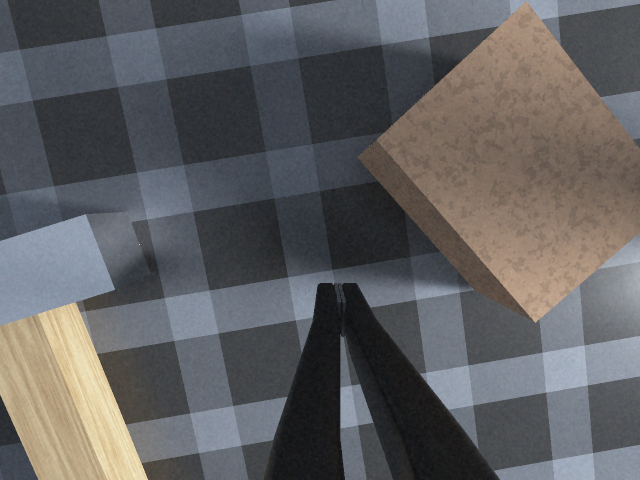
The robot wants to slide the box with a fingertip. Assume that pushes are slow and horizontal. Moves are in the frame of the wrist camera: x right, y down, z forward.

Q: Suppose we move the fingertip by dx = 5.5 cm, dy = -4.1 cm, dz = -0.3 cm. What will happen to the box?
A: It slides along with almost no turn.
